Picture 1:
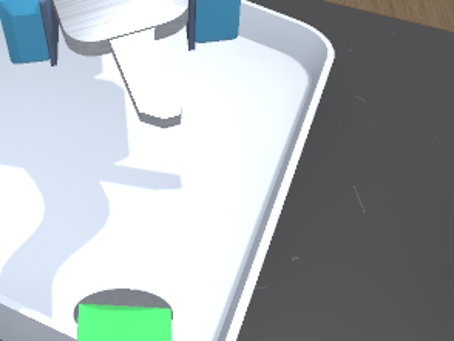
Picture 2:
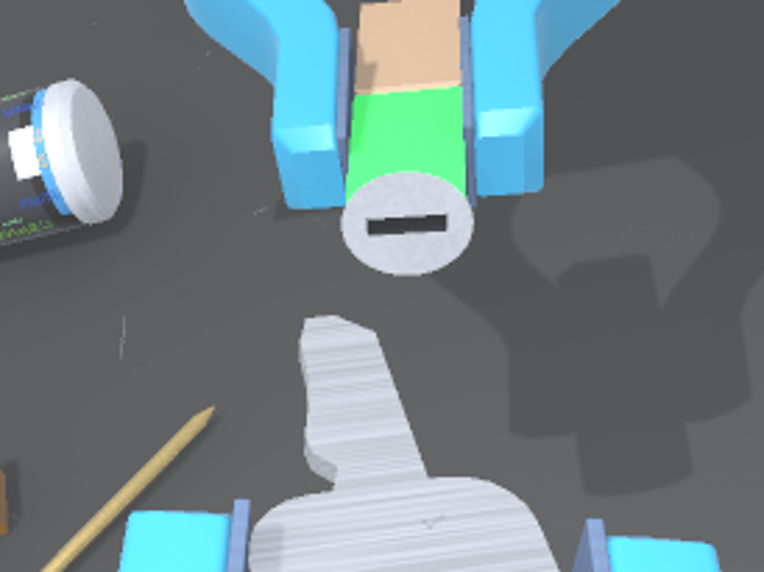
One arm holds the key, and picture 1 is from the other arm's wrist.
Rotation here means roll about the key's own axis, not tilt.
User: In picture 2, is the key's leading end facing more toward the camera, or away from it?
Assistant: Away
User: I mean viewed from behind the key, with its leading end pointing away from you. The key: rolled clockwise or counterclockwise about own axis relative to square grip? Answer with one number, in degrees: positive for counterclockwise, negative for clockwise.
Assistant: 0
